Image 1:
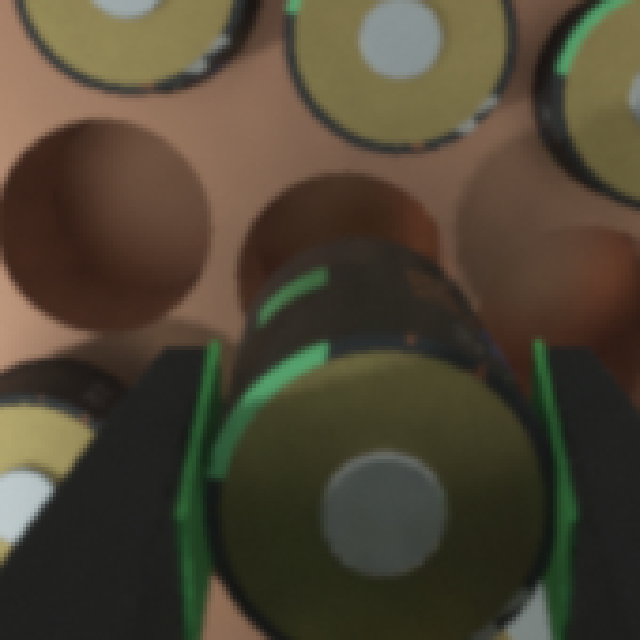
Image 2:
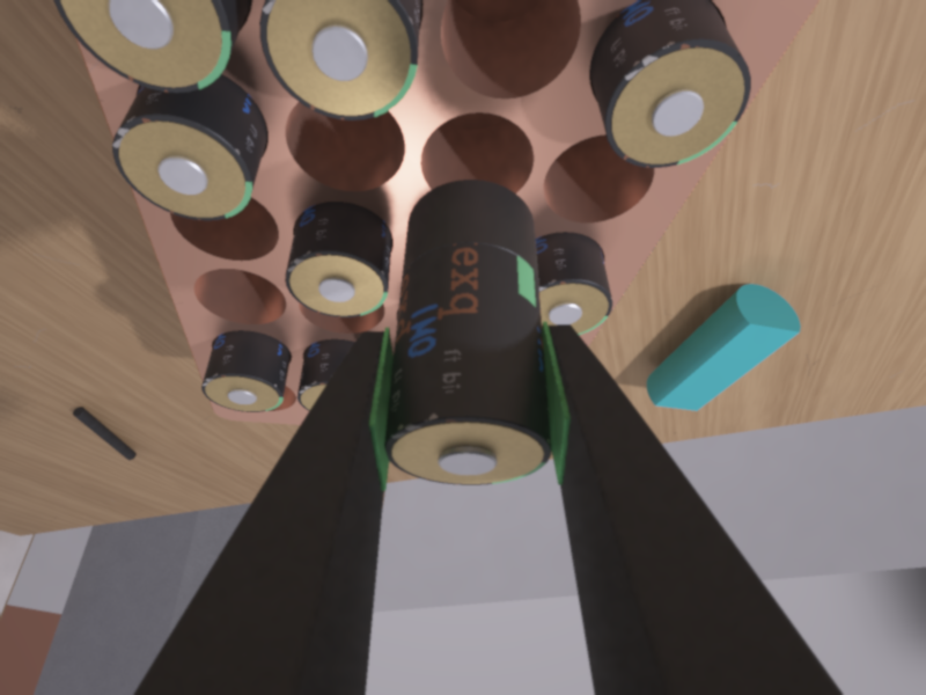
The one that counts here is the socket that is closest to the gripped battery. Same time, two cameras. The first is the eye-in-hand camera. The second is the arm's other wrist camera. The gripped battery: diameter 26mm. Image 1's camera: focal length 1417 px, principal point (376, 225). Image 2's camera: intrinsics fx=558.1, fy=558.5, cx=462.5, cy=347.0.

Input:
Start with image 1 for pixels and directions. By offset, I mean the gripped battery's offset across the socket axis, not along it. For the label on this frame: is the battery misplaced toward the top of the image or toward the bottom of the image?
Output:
Bottom

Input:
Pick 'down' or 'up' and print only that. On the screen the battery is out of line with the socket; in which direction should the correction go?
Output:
up

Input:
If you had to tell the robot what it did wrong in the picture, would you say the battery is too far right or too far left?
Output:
I'd say it's too far right.

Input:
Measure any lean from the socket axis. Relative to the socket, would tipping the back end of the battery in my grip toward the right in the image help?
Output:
No

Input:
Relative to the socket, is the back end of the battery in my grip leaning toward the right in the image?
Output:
Yes
